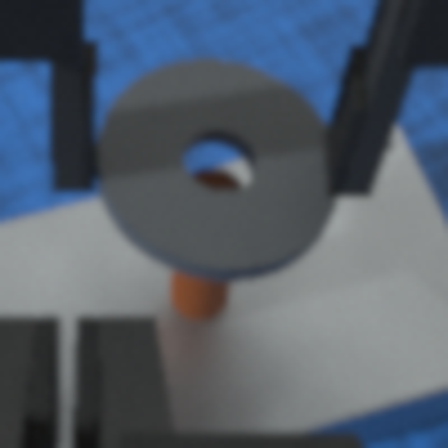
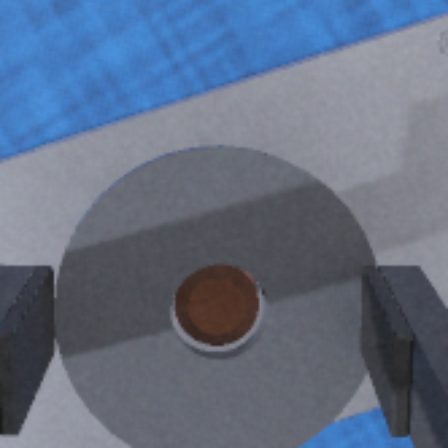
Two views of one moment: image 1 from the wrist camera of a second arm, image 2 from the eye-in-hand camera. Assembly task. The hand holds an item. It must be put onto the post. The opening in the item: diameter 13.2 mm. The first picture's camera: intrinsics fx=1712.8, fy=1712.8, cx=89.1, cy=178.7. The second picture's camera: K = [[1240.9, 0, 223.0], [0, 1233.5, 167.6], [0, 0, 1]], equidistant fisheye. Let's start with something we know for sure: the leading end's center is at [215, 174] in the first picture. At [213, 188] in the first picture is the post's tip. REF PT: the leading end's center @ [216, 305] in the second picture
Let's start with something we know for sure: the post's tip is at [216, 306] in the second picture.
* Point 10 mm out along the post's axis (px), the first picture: [217, 158]
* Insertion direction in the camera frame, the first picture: [-0.01, 0.54, 0.84]
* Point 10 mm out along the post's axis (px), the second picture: [216, 318]
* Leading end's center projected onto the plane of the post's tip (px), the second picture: [216, 301]
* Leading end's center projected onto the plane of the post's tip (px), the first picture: [213, 185]
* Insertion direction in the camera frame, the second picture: [0.00, -0.05, 1.00]
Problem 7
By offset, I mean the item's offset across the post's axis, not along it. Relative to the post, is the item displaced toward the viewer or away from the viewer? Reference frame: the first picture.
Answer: Away from the viewer
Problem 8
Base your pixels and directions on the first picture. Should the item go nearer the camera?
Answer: Yes
